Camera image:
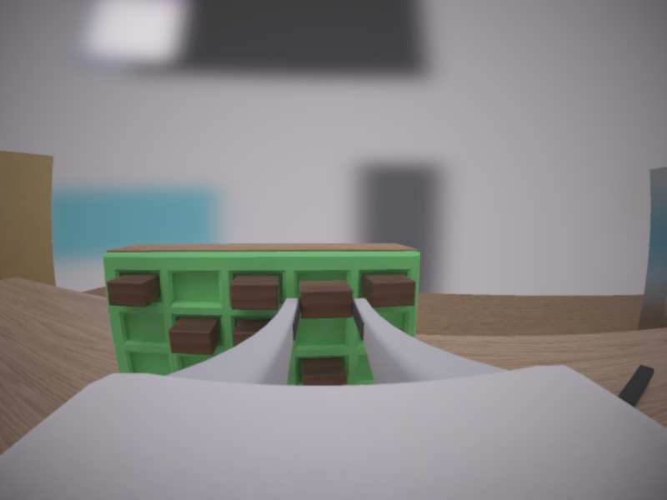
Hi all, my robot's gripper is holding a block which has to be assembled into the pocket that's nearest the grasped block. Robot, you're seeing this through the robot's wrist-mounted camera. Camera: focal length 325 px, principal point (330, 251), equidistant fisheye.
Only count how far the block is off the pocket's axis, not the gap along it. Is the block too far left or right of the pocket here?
left
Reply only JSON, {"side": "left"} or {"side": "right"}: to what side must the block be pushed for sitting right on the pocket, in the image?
{"side": "right"}
